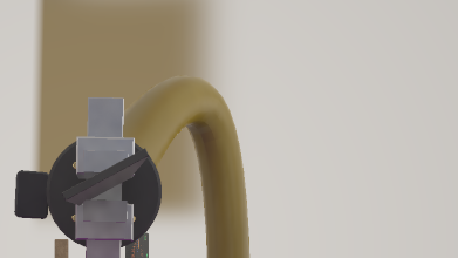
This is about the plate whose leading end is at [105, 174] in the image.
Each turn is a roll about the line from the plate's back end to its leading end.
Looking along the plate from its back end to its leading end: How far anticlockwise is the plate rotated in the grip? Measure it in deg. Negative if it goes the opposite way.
-29
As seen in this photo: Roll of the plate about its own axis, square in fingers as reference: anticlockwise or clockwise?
anticlockwise
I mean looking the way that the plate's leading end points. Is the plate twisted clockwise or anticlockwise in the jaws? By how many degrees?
clockwise, 29°
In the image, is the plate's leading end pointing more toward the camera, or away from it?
toward
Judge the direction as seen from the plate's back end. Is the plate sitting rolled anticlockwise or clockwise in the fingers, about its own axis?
clockwise
